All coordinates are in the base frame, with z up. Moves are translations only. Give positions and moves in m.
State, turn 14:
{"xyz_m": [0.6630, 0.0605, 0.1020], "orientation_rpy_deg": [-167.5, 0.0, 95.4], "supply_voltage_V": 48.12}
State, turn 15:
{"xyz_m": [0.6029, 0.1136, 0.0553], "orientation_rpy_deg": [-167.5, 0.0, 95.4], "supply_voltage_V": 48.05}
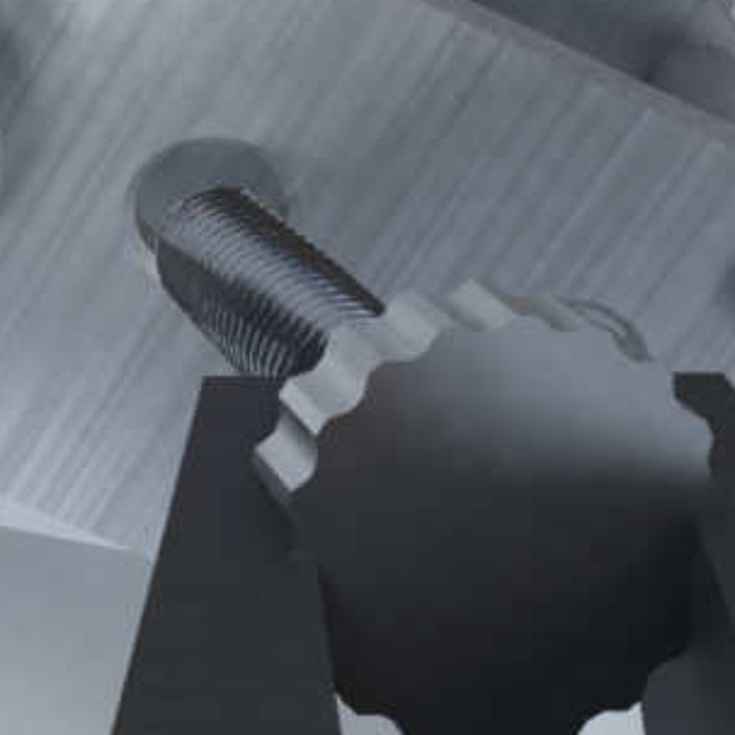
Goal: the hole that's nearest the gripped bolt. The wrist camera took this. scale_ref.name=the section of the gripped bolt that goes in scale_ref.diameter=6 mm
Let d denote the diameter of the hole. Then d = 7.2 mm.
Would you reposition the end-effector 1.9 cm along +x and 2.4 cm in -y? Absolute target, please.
[0.6219, 0.0896, 0.0553]
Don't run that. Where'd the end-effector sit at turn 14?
[0.6630, 0.0605, 0.1020]
